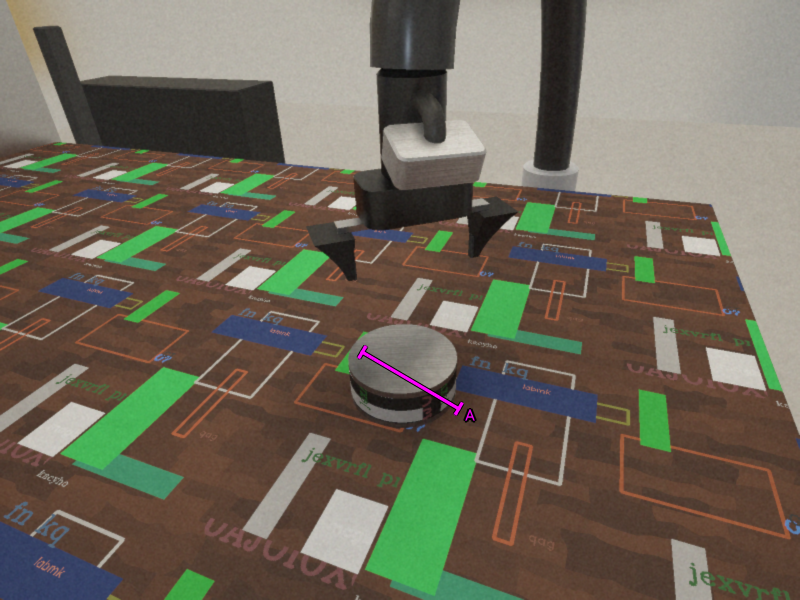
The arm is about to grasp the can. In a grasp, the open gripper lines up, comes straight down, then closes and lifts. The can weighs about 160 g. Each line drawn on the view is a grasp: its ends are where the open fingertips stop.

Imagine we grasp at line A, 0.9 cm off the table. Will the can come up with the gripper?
Yes.

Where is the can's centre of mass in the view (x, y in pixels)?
(402, 372)
